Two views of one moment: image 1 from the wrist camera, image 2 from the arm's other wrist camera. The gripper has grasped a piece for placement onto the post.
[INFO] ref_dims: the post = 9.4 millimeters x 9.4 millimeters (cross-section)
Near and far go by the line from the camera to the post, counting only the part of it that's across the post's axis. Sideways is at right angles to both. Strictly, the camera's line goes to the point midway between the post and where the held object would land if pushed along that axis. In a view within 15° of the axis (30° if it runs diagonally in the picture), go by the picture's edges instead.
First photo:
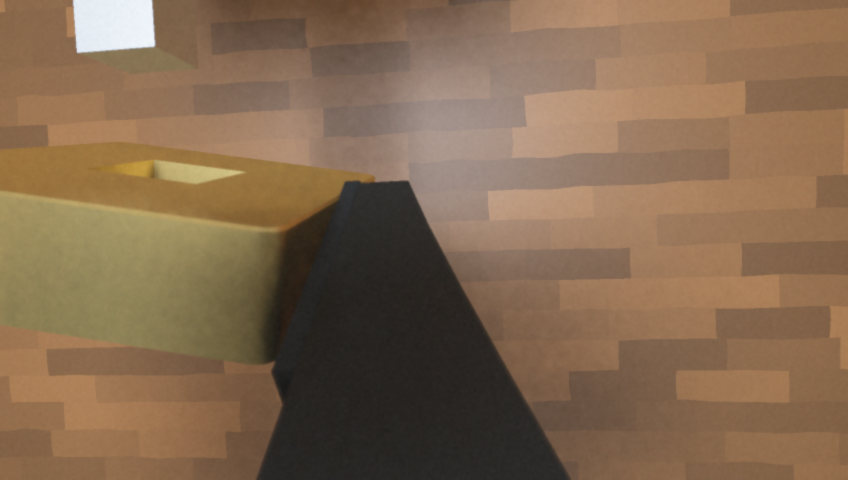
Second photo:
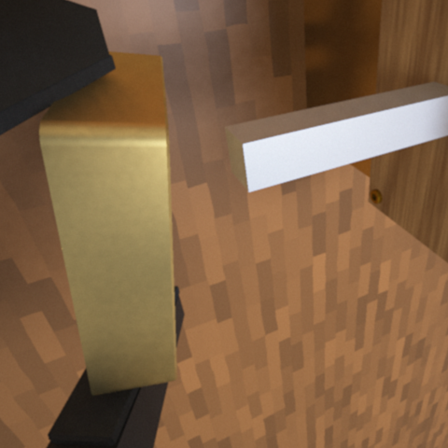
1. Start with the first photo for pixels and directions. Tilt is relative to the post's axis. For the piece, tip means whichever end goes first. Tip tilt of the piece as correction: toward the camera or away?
As correction, the tip should be tilted 14° away from the camera.

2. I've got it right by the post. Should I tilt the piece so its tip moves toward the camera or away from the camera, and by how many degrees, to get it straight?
Tip away from the camera, 14°

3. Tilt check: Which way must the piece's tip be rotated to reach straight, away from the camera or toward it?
The tip must be rotated 14° away from the camera.

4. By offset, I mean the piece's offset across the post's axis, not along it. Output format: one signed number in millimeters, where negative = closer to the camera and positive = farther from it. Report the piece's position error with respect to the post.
-3.8

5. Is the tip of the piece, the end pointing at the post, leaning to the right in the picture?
Yes

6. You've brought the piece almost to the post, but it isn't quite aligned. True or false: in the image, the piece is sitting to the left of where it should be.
False

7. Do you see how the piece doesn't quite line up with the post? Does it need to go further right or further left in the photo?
It needs to go further left.
